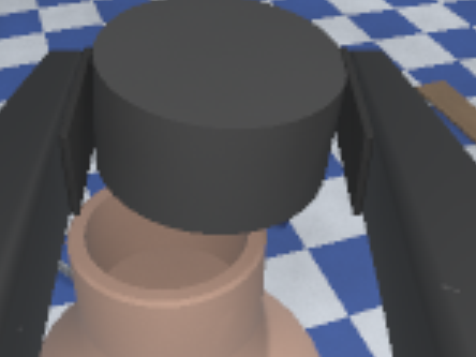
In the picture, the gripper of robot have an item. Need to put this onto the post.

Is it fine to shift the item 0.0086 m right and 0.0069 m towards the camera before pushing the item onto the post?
No. That move goes the wrong way. Tilt the item's rear end 4° left and 3° away from the camera, pivoting on its bottom. Shift the item 0.0086 m left and 0.0069 m towards the camera. Then guide it straight on.

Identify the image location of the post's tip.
(166, 229)

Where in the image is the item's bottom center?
(211, 153)

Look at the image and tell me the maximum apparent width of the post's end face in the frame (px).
192 px

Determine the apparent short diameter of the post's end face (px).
129 px

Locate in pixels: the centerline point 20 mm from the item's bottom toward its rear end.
(220, 59)

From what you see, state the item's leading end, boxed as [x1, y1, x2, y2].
[95, 88, 324, 236]

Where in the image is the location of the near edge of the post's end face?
(165, 301)

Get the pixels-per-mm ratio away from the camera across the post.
3.7

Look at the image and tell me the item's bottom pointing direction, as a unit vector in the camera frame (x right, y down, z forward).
[-0.08, 0.81, 0.58]

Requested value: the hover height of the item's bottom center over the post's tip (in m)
0.0120 m

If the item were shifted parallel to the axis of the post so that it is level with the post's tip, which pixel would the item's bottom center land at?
(211, 204)

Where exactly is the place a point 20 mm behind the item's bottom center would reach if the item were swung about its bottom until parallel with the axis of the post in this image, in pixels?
(210, 55)
